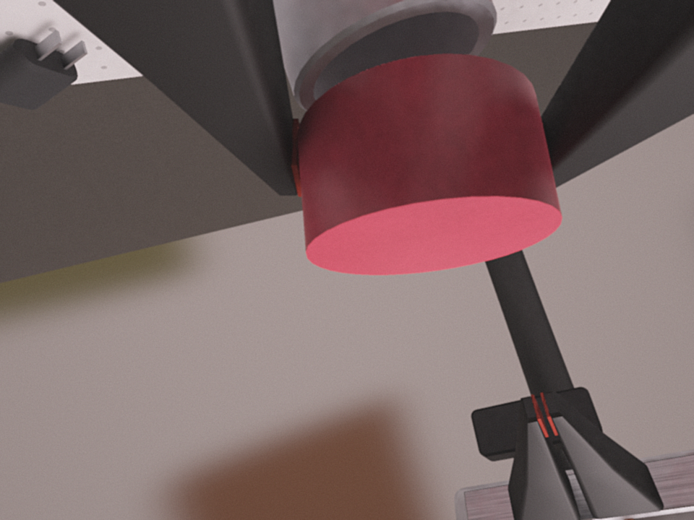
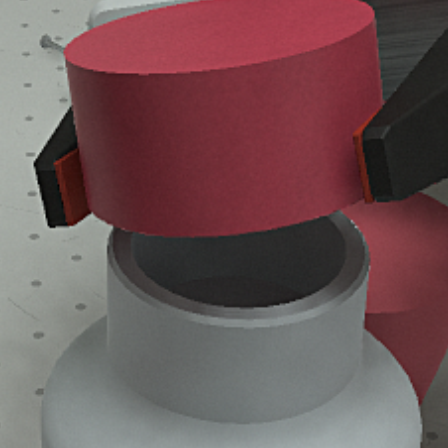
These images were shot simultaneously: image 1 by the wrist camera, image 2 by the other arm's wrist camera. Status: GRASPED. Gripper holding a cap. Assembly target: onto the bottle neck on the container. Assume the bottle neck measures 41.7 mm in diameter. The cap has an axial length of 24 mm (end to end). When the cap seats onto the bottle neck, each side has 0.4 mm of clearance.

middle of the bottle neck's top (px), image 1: [395, 69]
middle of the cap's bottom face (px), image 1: [413, 130]
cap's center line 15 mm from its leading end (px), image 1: [423, 200]
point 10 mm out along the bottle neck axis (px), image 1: [411, 115]
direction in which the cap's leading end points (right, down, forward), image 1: [-0.09, -0.96, 0.25]
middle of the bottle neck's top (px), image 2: [238, 244]
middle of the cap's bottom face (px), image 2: [237, 181]
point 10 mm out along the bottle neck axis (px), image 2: [240, 190]
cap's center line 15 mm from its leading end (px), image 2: [225, 88]
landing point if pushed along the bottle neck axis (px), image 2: [234, 249]
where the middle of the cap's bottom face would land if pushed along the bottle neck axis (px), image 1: [393, 73]

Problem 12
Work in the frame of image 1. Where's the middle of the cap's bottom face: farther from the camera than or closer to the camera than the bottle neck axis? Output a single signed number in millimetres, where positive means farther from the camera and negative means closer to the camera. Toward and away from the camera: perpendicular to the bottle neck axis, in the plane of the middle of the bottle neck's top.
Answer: +1.6

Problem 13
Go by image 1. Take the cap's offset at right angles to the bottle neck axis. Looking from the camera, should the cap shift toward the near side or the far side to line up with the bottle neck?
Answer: Near side

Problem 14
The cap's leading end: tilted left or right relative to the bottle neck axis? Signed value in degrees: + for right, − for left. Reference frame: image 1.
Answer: +10

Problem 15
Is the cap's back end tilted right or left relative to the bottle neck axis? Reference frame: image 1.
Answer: left

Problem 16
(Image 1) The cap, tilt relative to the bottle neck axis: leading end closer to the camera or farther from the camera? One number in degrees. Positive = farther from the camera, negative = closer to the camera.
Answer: +12

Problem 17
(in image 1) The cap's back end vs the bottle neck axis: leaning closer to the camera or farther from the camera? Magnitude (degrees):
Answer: 12 degrees closer

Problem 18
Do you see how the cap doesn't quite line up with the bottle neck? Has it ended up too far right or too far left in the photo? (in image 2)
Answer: It's ended up too far left.

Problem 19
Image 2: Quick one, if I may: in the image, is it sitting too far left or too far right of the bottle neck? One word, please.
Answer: left
